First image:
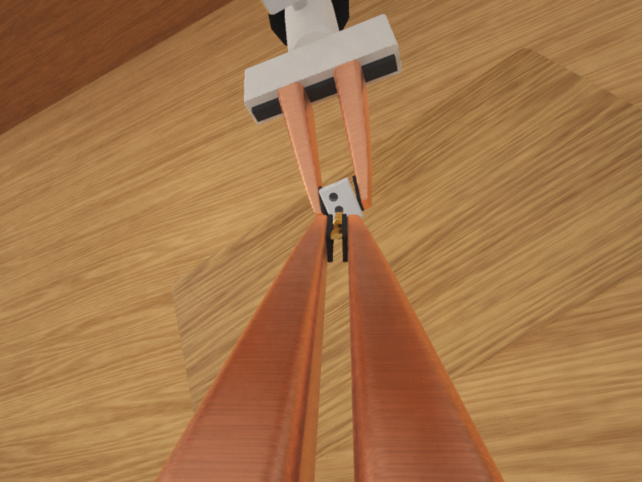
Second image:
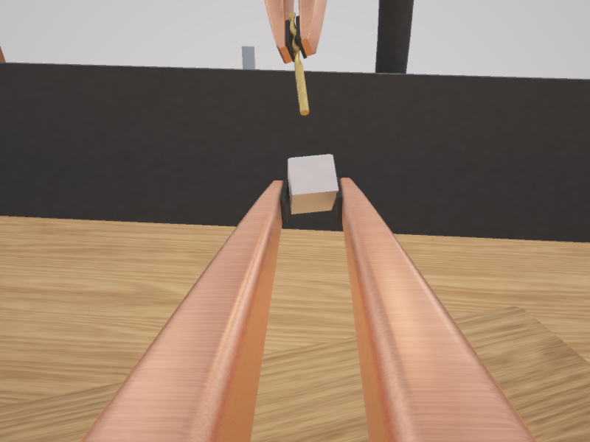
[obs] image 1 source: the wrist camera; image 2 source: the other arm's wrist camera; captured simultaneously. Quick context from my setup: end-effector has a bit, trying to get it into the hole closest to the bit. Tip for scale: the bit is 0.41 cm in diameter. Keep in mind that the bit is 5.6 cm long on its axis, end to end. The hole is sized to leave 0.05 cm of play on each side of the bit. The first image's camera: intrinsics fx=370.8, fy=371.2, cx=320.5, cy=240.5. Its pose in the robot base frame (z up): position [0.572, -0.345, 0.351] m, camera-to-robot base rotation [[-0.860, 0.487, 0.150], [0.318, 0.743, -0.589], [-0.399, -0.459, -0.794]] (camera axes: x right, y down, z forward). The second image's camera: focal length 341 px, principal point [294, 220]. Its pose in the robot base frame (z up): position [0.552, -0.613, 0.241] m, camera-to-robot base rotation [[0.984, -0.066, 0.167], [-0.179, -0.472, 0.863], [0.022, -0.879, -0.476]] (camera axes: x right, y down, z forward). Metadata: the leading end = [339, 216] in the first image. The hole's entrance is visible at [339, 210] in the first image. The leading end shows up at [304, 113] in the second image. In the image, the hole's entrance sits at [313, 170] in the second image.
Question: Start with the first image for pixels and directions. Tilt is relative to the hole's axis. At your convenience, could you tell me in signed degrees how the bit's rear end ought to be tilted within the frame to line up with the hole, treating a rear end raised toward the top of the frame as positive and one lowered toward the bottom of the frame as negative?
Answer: -1.7°

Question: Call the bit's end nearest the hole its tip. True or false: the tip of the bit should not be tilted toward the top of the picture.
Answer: False

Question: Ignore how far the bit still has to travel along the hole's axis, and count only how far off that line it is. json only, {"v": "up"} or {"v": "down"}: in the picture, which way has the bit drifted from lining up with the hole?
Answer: {"v": "up"}
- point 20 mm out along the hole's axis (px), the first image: [339, 215]
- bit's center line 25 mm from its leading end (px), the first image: [338, 223]
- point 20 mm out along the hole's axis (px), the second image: [307, 129]
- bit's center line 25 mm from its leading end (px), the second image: [298, 66]
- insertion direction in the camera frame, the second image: [0.11, 0.95, -0.29]
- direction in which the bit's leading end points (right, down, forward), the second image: [0.11, 0.96, -0.26]
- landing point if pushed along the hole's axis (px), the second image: [312, 169]
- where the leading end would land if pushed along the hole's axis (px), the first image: [339, 208]
